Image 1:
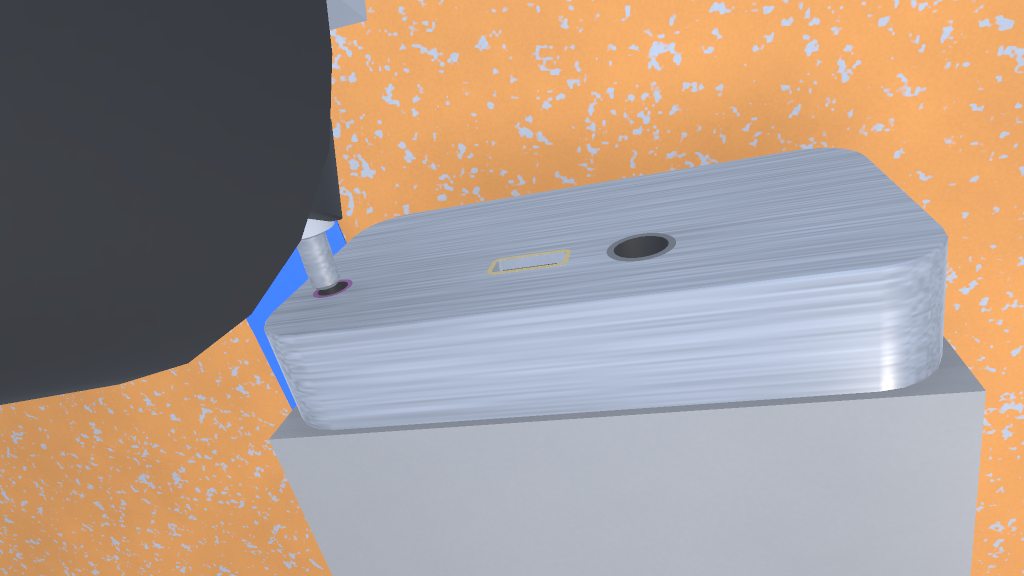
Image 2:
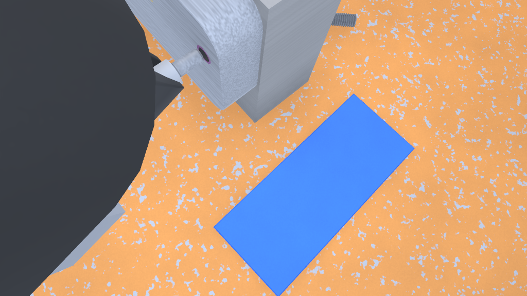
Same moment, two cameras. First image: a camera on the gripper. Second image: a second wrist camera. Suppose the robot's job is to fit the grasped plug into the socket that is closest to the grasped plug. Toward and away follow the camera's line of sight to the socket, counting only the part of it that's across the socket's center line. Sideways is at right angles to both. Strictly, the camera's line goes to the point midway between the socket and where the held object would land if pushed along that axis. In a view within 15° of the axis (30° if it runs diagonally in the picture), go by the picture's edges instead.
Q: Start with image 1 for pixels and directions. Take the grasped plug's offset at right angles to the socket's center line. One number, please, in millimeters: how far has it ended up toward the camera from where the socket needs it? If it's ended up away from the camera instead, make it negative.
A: +1.2 mm

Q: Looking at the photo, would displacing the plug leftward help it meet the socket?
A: No

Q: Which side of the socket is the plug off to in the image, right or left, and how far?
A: Left, 0.7 mm

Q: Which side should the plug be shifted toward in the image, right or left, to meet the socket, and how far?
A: Right, 0.7 mm
